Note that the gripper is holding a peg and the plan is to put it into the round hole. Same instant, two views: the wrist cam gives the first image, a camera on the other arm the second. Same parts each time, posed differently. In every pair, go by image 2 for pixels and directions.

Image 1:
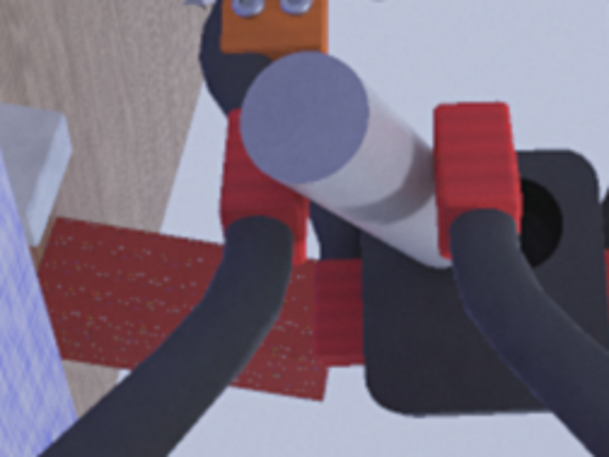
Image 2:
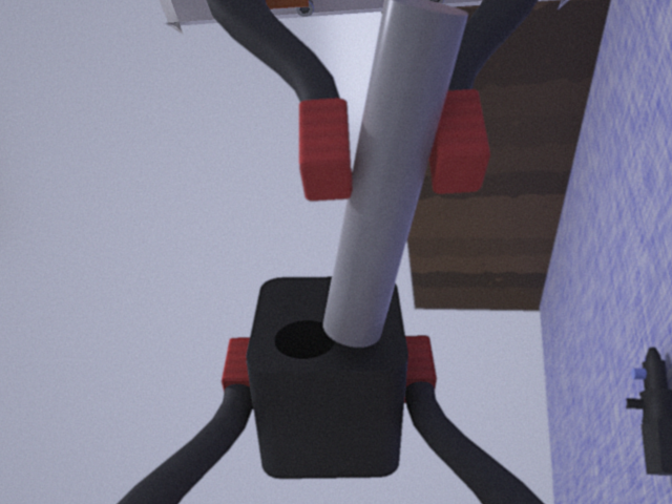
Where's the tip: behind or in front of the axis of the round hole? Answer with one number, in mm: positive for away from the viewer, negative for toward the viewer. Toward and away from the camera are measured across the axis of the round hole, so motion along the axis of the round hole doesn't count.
-0.6
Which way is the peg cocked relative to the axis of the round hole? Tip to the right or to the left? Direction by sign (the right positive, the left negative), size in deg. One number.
-10.1
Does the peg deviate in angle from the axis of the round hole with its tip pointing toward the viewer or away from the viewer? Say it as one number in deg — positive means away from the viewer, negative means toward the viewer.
0.5
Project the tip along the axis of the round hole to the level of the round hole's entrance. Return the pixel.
(352, 339)
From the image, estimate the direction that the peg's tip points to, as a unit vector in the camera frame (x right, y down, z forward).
[-0.18, 0.80, 0.58]
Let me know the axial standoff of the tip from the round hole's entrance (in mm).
3.1 mm

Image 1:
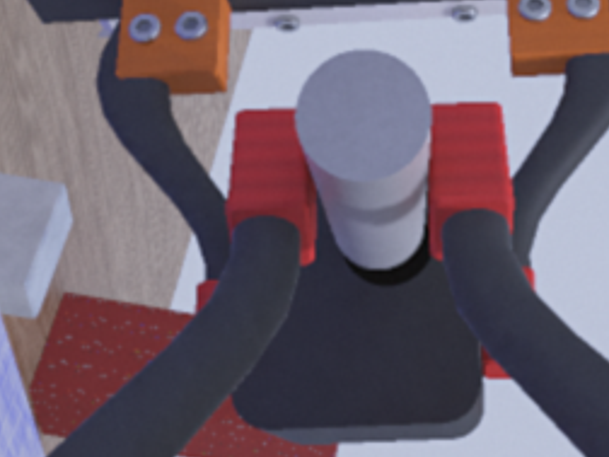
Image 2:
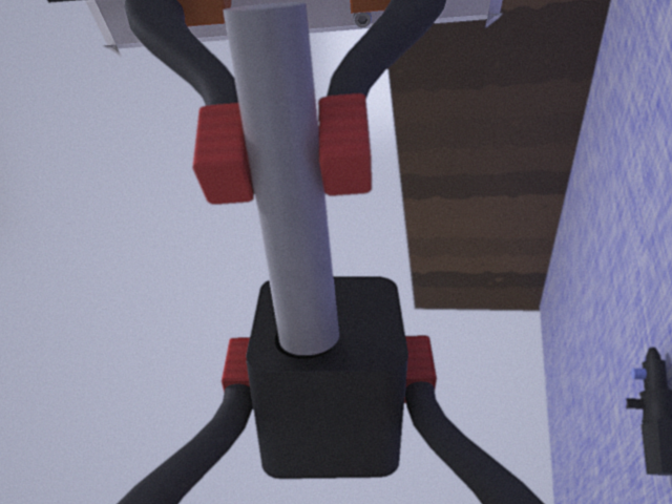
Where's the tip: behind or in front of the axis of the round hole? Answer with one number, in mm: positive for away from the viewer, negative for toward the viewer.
-1.9
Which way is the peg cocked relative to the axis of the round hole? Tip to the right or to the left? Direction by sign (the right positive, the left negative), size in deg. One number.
3.6
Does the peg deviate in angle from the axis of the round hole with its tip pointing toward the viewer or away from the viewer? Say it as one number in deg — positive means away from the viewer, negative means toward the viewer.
-3.9
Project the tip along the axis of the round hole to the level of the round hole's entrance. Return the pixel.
(309, 344)
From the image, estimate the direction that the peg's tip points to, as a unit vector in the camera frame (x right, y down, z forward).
[0.07, 0.84, 0.54]
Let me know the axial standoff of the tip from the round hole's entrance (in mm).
2.0 mm

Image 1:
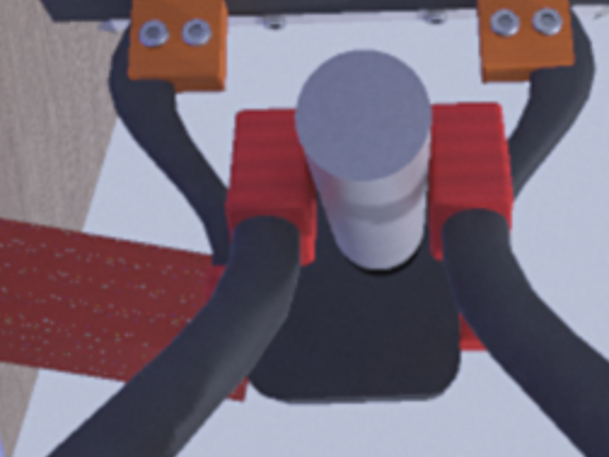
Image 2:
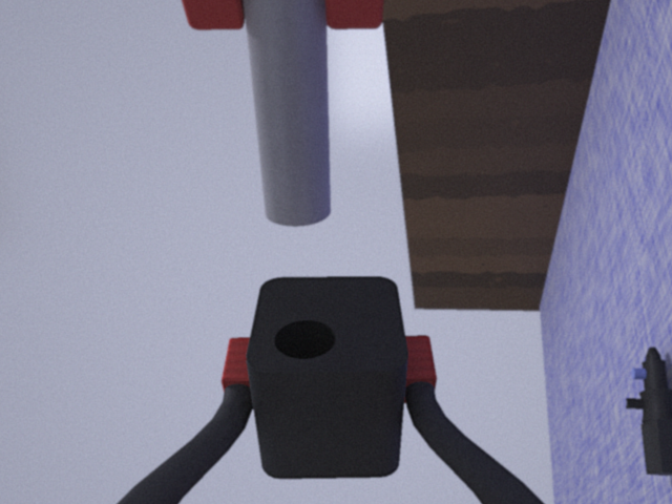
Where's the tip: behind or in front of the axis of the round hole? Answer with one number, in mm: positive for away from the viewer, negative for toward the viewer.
2.8
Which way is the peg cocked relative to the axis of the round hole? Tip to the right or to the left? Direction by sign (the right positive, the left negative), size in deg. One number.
0.0
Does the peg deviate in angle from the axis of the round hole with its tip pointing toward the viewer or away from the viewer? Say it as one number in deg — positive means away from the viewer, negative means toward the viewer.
0.0
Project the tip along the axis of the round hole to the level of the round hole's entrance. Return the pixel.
(305, 330)
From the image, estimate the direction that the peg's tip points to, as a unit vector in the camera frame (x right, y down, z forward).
[0.00, 0.81, 0.59]
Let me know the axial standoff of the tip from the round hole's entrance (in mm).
29.2 mm

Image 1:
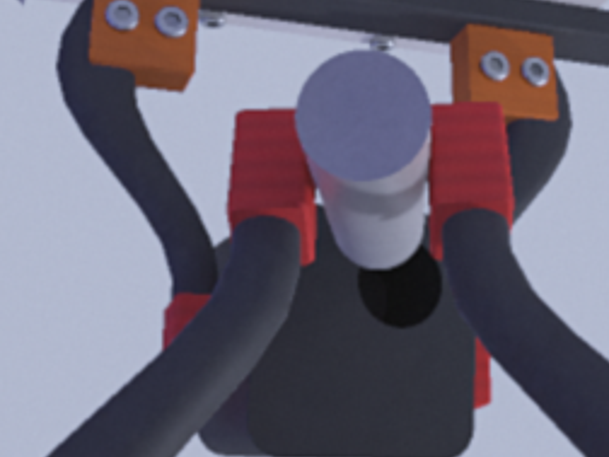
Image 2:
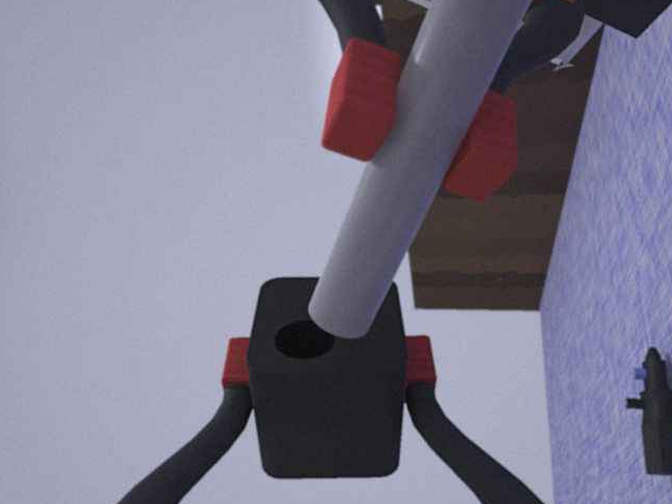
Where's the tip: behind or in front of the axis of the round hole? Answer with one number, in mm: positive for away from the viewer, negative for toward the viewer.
-6.9
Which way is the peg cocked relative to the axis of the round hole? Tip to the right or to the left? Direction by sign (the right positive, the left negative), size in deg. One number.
-20.7
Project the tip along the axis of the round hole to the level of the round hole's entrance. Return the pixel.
(339, 357)
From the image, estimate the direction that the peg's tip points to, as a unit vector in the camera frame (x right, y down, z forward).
[-0.35, 0.77, 0.54]
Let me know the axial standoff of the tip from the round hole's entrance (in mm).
10.8 mm

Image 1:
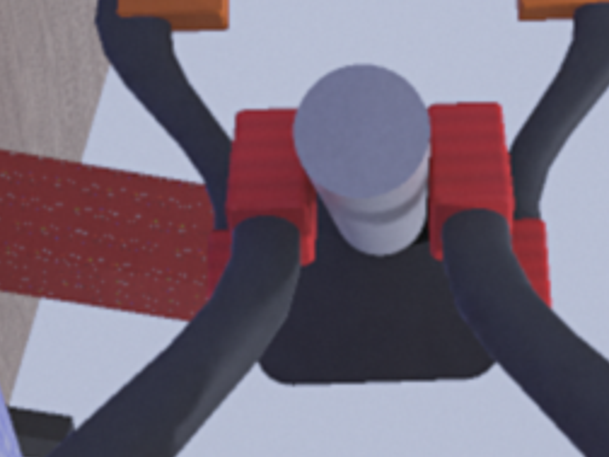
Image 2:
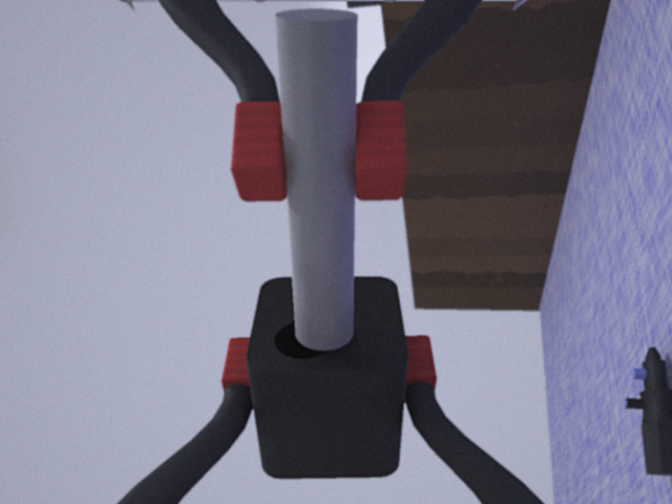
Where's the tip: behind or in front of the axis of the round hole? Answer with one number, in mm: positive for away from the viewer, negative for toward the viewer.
1.4
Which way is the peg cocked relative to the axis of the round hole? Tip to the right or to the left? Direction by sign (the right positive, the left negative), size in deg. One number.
-0.5
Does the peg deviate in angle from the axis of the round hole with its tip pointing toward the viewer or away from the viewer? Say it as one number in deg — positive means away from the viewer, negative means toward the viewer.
0.0
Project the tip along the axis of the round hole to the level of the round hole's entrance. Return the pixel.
(324, 333)
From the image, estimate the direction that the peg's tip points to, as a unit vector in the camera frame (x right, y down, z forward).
[-0.01, 0.81, 0.59]
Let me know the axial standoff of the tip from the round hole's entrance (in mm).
0.6 mm

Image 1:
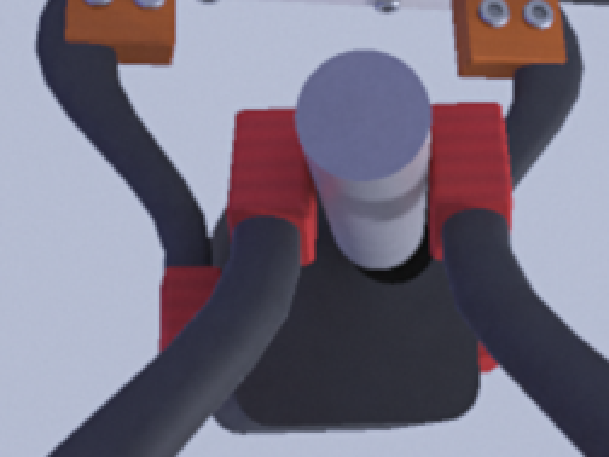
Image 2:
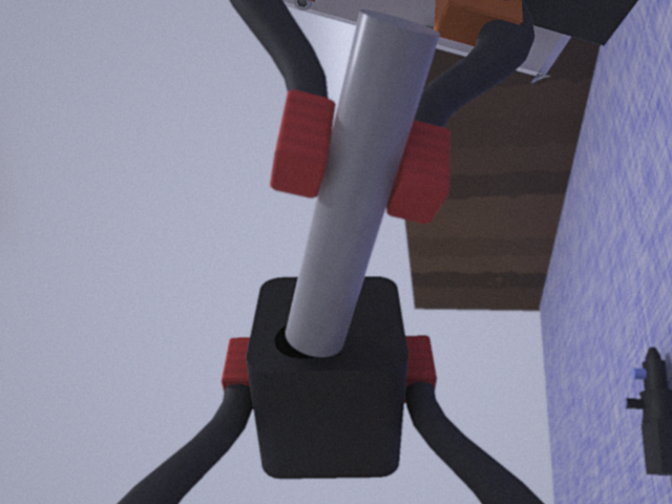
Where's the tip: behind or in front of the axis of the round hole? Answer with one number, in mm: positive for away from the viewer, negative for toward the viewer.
-1.8
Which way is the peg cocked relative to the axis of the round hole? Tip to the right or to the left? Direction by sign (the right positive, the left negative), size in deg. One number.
-14.2
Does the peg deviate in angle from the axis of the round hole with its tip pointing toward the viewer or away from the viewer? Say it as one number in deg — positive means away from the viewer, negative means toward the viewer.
0.0
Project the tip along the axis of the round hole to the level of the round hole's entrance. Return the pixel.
(315, 343)
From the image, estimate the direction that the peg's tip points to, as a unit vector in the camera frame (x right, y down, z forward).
[-0.24, 0.80, 0.55]
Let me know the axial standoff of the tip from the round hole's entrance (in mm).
1.7 mm
